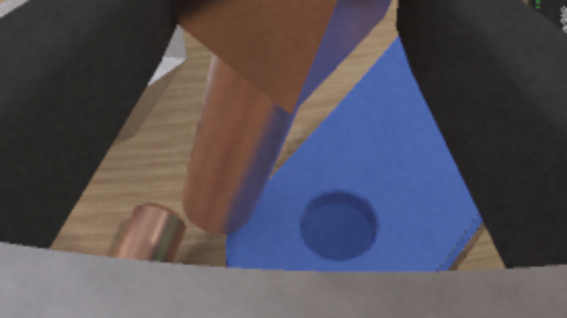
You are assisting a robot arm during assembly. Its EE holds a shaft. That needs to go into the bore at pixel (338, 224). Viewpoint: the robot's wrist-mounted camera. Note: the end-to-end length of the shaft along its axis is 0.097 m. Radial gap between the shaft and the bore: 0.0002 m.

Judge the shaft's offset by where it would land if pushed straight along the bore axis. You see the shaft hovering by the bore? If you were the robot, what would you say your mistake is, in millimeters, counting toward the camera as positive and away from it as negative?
-3.7 mm
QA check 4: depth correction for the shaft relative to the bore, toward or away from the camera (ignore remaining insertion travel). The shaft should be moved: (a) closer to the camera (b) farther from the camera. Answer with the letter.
a
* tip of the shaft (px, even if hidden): (217, 203)
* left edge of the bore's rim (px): (300, 224)
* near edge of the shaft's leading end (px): (215, 228)
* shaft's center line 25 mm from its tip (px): (234, 152)
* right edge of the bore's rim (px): (376, 224)
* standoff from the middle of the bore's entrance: 1.1 mm
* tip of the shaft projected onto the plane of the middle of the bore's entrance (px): (217, 205)
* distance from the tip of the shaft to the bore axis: 25.4 mm
